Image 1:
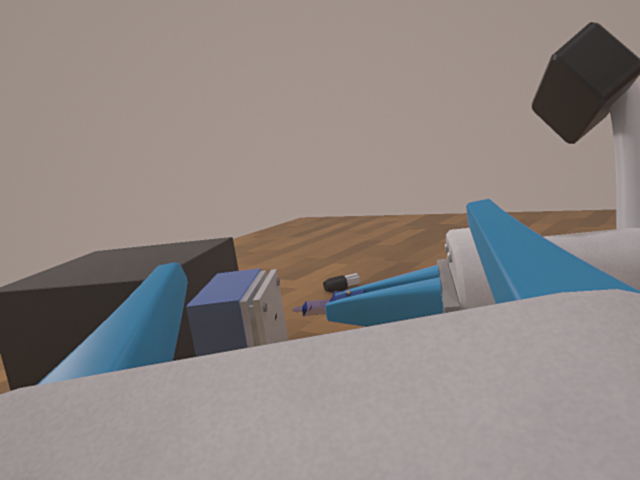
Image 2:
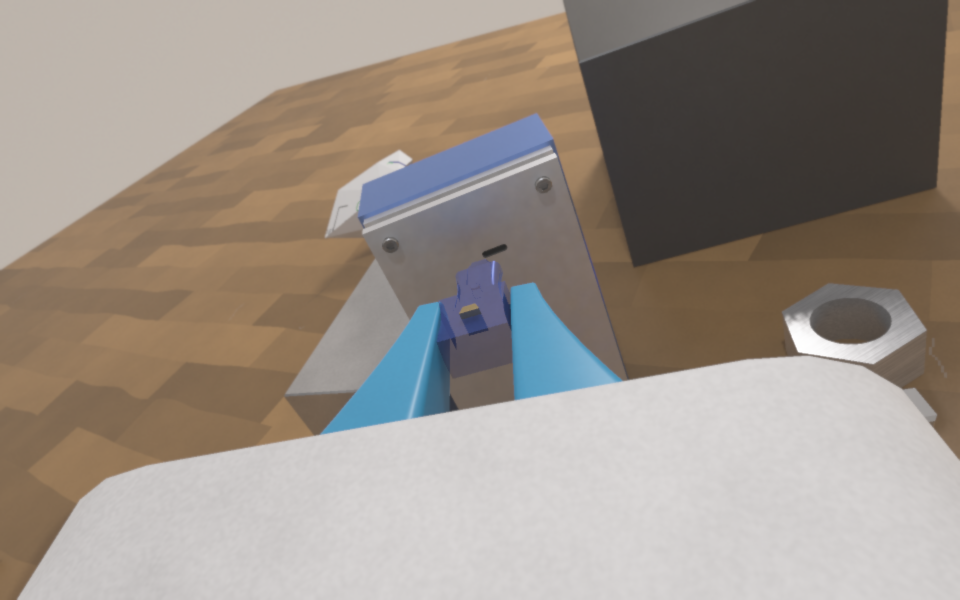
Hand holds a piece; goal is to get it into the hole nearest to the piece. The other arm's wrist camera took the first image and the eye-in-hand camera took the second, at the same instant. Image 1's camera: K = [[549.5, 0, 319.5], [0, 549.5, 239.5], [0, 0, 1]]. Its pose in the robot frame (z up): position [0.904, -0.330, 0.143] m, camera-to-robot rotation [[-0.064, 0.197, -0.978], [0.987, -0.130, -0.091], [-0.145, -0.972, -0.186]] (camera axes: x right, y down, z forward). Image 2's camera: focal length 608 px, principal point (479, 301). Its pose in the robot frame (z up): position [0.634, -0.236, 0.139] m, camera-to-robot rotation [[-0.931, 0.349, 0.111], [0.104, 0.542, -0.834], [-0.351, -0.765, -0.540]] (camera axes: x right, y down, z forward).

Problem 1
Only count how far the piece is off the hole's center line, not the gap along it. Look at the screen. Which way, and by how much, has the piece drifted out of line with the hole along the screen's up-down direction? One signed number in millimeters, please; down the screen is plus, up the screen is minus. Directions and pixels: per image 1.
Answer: -2.5 mm
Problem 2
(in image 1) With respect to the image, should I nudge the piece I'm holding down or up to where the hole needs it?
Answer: down
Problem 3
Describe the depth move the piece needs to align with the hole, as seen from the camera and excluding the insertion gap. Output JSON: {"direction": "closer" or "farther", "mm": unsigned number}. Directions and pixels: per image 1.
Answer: {"direction": "farther", "mm": 5.1}
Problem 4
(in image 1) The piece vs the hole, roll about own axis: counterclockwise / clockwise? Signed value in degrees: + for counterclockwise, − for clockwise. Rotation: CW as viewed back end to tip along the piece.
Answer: -1
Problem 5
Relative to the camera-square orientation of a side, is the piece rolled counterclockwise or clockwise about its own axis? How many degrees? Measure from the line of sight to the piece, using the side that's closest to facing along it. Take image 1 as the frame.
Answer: Unclear from this view: somewhere between 6° counterclockwise and 42° counterclockwise. I'd look again from closer, or from another side.
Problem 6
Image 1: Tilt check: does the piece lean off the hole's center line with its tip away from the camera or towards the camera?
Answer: Away
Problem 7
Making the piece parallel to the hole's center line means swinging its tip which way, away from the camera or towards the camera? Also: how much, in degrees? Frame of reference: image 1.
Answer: 6° towards
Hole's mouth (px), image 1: (276, 316)
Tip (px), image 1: (293, 309)
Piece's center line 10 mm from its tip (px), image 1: (312, 307)
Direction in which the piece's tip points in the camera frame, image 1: [-0.97, 0.10, 0.20]
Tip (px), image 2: (479, 262)
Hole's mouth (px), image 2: (494, 250)
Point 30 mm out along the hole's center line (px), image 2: (510, 312)
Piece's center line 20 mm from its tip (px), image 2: (479, 308)
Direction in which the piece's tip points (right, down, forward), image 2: [0.00, -0.58, 0.81]
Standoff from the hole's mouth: 9.7 mm
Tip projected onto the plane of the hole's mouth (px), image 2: (475, 244)
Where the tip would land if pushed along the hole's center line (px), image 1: (273, 311)
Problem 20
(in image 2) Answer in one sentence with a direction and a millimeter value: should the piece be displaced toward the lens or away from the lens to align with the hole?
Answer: It should be displaced 3.3 mm away from the lens.
